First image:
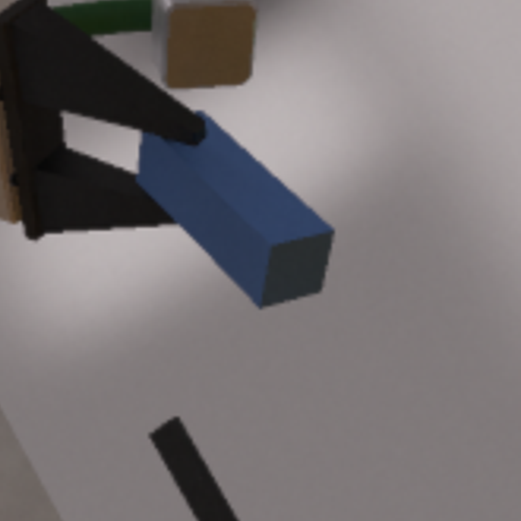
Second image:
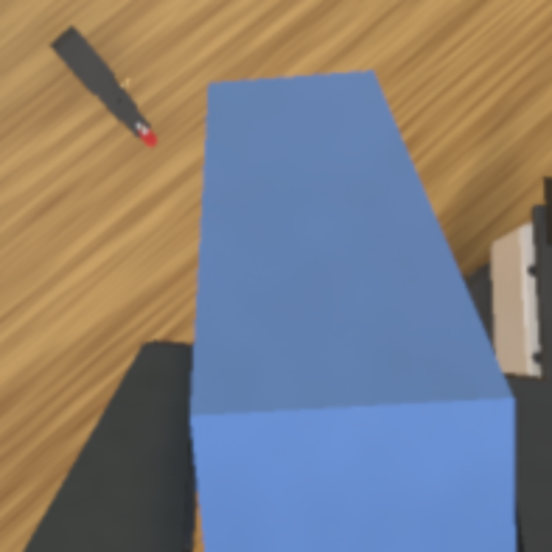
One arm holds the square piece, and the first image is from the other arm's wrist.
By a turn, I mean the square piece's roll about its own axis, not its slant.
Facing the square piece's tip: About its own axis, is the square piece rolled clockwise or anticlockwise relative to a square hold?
Clockwise

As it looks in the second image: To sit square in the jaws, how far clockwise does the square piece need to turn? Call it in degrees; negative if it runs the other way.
10

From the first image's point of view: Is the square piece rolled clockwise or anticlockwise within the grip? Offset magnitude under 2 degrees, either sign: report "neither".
Clockwise

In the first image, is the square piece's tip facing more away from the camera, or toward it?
Toward

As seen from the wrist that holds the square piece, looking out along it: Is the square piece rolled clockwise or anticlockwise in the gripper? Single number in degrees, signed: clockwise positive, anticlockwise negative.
-10
